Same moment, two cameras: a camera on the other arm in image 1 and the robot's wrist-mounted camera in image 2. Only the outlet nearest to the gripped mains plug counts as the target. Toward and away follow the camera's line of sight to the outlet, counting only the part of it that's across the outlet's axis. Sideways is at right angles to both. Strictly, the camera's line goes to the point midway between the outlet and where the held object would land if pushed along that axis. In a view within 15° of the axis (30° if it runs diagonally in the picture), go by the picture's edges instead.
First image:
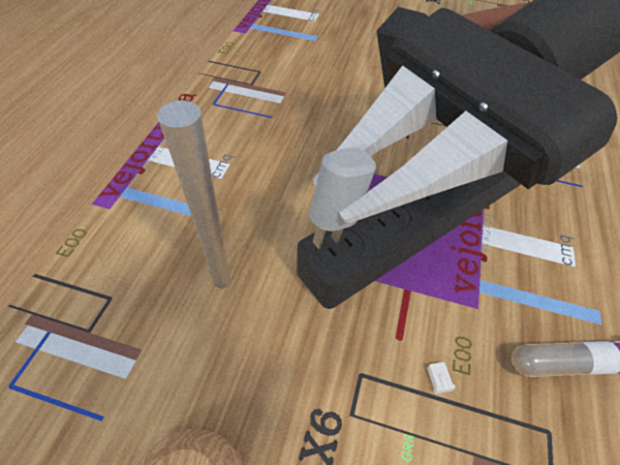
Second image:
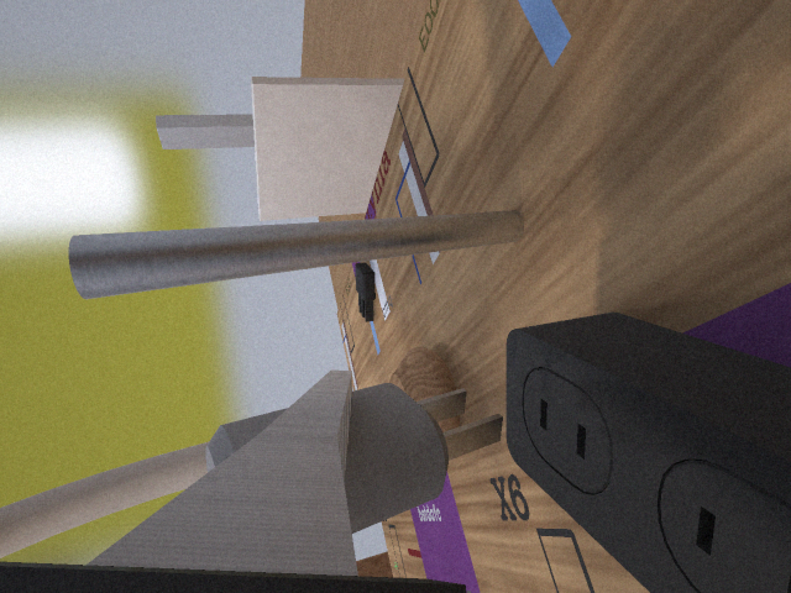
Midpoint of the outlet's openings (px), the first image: (340, 246)
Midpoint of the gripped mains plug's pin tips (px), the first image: (325, 242)
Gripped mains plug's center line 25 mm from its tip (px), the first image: (335, 210)
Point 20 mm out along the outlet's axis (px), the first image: (343, 227)
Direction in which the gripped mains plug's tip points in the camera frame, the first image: [-0.18, 0.71, 0.68]
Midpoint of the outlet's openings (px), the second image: (561, 427)
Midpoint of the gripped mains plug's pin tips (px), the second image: (481, 412)
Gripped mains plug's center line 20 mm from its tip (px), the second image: (410, 436)
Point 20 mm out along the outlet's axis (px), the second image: (481, 447)
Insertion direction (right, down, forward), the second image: [0.94, -0.13, 0.30]
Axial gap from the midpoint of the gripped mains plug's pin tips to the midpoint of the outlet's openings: 13 mm
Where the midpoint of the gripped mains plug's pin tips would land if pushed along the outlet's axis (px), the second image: (529, 401)
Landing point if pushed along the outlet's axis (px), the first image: (324, 255)

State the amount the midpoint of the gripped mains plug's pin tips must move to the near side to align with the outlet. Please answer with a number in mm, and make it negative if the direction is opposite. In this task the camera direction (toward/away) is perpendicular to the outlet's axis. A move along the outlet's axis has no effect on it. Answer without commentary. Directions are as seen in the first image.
-8

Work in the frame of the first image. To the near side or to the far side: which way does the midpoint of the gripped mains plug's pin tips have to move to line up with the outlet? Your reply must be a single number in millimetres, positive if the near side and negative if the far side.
-8

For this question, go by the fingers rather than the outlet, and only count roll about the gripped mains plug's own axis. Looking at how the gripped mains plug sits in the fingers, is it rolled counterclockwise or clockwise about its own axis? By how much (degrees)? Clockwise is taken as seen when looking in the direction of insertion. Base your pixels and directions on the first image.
0.0°

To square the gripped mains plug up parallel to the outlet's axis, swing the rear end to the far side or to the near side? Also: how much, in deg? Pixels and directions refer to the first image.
10.1° to the near side

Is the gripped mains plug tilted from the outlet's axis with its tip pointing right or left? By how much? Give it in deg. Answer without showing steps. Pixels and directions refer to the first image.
6.9° left

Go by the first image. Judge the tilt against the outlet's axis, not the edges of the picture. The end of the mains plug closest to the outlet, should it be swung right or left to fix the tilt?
It should be swung right.

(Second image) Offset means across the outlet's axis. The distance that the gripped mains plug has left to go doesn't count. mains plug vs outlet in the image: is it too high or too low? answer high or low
high
